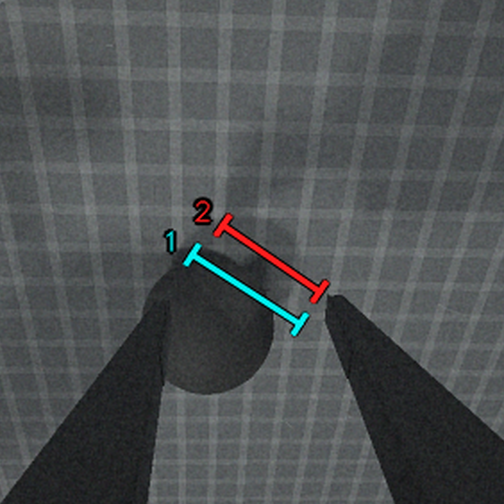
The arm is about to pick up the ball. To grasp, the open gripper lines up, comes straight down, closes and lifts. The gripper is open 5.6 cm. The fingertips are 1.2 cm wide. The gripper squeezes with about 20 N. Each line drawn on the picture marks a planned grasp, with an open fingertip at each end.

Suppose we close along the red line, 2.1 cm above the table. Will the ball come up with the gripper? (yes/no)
no
